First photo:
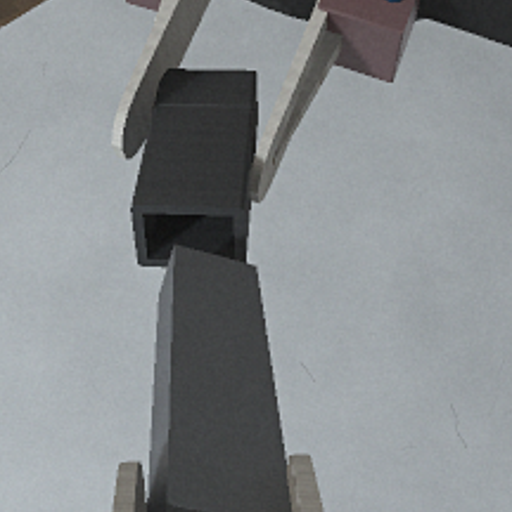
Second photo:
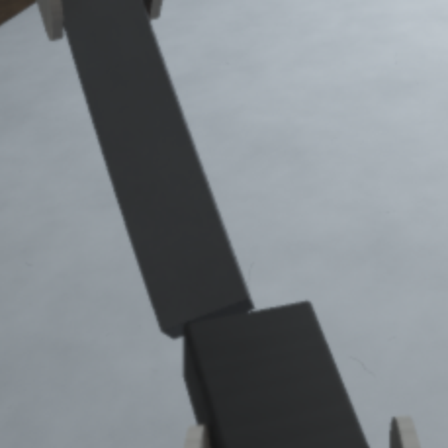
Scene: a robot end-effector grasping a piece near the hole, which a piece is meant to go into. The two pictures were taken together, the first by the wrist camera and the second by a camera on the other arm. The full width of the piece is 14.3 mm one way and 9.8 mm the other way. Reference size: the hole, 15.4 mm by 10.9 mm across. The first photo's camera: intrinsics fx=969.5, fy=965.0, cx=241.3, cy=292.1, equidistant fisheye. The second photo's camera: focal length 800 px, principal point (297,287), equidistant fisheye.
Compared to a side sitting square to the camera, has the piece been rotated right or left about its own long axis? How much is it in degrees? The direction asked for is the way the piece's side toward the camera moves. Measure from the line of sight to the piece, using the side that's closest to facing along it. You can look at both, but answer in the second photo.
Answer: Left, 6°
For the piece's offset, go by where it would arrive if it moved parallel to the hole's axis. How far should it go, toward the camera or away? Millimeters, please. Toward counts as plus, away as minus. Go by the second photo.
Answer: +2 mm
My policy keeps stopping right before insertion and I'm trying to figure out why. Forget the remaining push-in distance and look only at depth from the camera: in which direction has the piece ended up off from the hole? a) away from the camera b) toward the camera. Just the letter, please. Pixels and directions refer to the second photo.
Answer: a
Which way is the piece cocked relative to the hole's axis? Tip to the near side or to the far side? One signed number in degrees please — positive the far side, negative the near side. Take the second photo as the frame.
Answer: +22
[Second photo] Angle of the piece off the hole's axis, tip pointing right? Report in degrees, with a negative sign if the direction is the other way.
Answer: +2
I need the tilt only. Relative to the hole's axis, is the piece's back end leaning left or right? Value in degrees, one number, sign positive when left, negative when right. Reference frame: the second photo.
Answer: +2
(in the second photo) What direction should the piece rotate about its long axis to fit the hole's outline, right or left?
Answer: Right
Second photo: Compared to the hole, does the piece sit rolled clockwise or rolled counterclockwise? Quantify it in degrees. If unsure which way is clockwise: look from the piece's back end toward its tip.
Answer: Clockwise, 18°
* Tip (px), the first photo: (207,280)
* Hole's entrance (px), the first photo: (189,238)
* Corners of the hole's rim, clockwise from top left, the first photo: (142,213), (233,216), (234,262), (147,259)
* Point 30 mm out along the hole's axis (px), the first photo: (169,375)
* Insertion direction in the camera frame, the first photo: [0.06, -0.73, 0.68]
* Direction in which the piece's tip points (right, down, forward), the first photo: [-0.05, -0.44, 0.90]
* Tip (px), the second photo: (209,320)
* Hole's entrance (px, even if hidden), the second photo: (245,340)
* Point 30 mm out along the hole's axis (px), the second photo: (197,196)
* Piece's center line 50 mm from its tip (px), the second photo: (118,55)
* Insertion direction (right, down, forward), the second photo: [0.31, 0.78, -0.54]
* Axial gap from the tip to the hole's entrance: 7 mm
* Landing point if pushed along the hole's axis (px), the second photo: (221,356)
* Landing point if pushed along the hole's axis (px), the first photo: (210,252)
